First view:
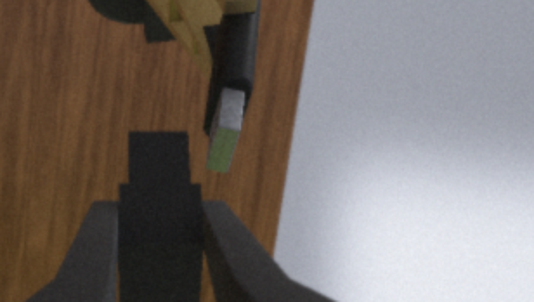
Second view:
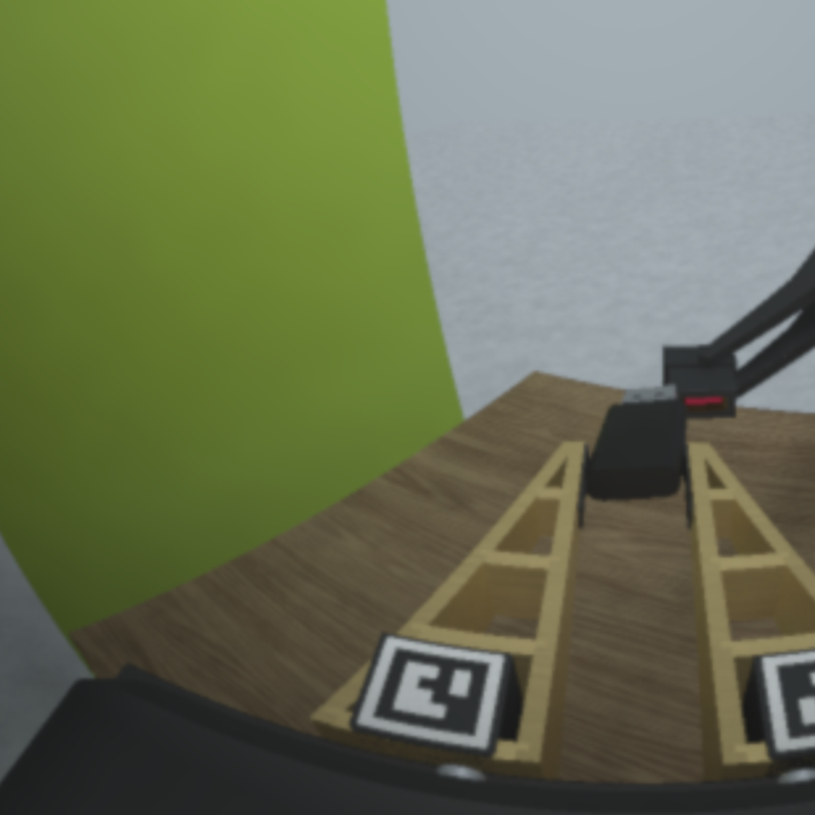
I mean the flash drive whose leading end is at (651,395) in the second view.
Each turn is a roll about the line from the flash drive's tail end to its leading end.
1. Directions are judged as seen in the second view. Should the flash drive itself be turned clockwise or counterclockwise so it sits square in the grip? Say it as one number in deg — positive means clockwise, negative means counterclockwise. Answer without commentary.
9

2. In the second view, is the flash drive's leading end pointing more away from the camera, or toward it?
Away

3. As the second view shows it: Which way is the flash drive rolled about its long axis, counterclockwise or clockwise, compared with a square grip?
Counterclockwise

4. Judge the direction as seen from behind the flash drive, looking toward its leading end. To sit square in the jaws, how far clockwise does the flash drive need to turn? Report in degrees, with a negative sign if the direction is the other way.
9

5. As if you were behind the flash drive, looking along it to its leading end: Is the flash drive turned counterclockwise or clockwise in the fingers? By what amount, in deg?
9° counterclockwise
